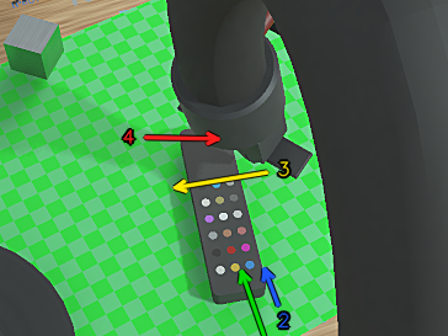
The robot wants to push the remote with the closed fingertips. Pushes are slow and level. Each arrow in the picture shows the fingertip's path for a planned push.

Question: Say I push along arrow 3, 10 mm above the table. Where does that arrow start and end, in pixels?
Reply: From [266, 172] to [175, 187]

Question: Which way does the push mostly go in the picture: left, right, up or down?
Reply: left

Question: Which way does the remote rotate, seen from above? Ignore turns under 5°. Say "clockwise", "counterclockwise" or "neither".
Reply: counterclockwise
